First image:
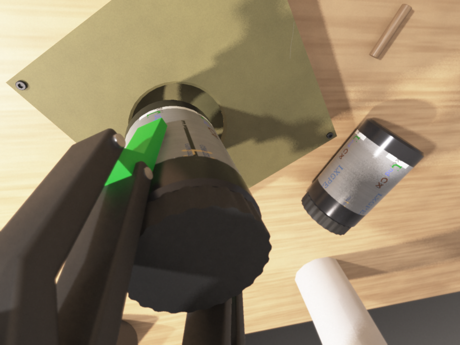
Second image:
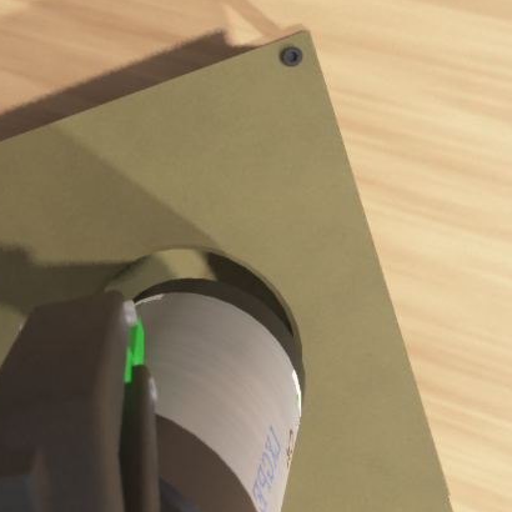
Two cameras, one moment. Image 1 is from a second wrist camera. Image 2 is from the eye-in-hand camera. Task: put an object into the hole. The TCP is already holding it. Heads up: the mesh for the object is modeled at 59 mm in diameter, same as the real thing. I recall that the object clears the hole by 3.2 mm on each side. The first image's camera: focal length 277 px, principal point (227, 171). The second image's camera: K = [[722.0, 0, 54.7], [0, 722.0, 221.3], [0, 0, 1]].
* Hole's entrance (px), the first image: (179, 129)
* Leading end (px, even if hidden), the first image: (171, 141)
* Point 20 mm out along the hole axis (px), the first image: (181, 143)
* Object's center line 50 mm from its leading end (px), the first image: (181, 183)
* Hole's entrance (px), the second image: (187, 348)
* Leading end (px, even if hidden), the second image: (202, 368)
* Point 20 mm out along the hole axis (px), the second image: (176, 375)
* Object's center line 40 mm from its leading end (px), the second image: (166, 439)
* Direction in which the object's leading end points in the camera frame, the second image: [0.40, -0.27, 0.87]
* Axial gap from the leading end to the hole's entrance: 13.4 mm
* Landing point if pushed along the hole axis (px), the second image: (209, 350)
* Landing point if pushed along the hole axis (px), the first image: (170, 132)
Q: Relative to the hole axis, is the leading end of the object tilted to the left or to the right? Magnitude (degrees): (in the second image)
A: Right, 3°
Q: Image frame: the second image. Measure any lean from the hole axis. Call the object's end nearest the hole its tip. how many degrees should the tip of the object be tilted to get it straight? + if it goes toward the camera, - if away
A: -3°
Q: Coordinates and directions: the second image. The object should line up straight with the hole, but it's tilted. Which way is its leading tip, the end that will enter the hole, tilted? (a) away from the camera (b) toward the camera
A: b
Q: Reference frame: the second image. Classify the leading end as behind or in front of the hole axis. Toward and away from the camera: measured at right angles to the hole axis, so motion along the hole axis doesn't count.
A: In front
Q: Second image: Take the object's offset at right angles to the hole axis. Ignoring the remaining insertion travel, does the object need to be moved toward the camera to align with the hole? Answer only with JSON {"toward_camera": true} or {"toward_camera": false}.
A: {"toward_camera": false}
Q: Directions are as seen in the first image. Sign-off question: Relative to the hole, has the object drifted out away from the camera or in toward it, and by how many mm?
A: Out away from the camera, 1.4 mm
